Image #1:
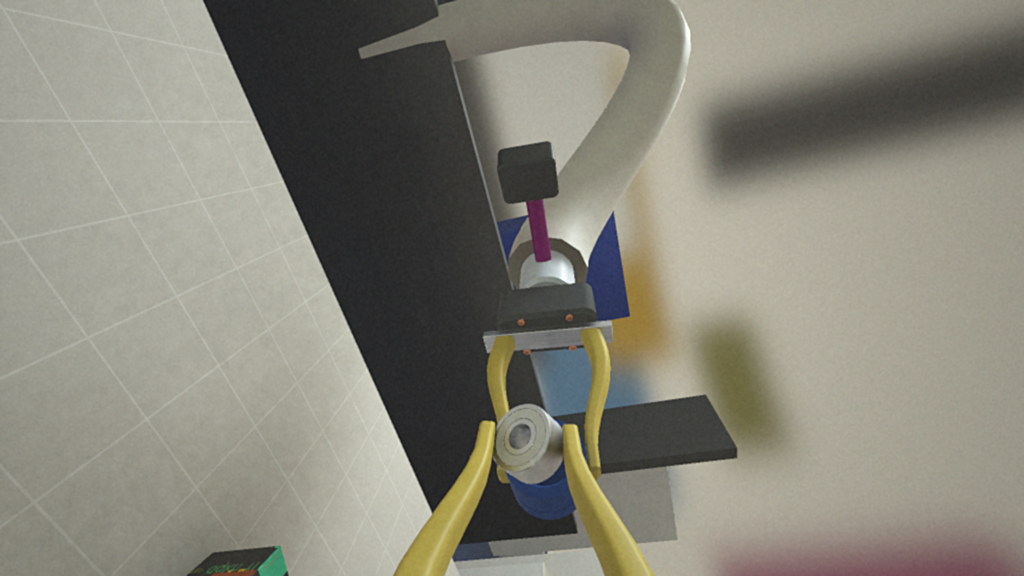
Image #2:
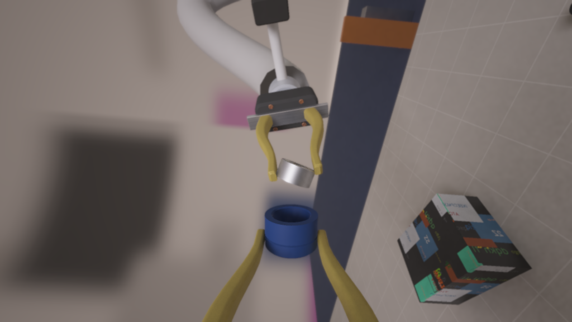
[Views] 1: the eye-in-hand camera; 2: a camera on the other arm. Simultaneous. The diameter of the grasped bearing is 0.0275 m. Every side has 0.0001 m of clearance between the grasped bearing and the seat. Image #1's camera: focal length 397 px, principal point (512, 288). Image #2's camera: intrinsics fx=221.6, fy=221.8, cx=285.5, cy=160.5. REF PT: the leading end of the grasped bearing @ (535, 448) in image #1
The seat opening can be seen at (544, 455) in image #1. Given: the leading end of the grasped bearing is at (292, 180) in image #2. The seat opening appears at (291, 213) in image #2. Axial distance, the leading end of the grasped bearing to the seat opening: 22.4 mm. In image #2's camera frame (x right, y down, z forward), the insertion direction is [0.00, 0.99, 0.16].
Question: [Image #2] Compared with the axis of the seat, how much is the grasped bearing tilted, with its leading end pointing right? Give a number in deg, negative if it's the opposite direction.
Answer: -20.9
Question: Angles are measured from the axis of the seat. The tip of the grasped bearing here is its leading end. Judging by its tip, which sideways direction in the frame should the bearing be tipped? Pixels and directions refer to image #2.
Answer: Right
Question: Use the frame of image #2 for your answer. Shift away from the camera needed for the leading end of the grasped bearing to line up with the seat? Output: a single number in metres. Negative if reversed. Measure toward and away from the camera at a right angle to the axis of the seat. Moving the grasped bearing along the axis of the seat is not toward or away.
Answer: -0.0090
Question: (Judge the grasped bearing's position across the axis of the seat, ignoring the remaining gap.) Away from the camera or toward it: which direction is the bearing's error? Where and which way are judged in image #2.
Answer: Away from the camera.
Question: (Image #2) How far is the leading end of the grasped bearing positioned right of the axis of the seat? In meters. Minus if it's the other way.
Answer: 0.0007
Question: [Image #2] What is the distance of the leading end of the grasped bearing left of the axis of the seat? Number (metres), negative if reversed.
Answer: -0.0007
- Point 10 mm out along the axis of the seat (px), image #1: (541, 443)
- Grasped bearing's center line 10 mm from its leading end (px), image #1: (523, 439)
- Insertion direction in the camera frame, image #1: [0.18, 0.77, 0.62]
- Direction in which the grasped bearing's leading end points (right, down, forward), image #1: [0.52, 0.62, 0.59]
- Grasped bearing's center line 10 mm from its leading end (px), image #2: (297, 168)
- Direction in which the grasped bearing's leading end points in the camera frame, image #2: [-0.36, 0.93, 0.08]
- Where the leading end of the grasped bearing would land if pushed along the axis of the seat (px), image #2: (292, 209)
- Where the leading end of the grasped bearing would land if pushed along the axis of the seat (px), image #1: (542, 474)
